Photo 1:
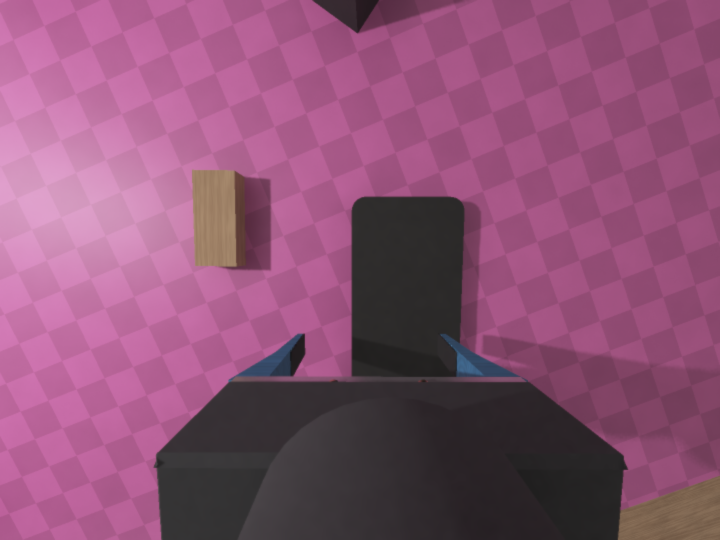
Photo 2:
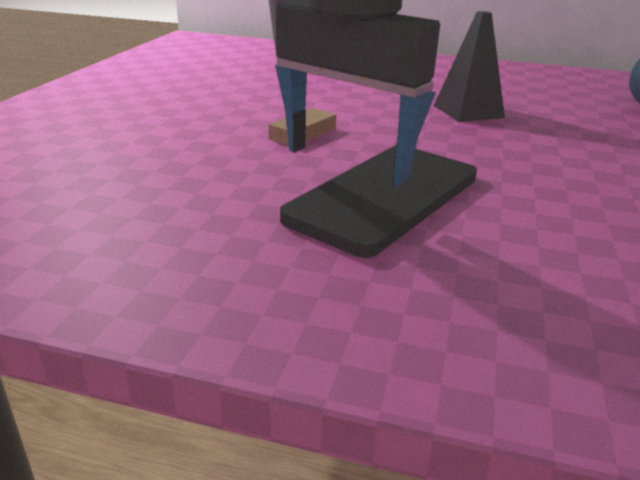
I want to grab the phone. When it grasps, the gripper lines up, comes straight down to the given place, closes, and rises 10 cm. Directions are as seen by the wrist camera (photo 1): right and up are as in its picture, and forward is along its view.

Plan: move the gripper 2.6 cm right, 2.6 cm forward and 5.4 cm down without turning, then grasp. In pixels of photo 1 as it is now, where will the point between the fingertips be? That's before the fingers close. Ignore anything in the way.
(403, 404)

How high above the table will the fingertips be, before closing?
0.3 cm

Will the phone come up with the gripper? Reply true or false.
true
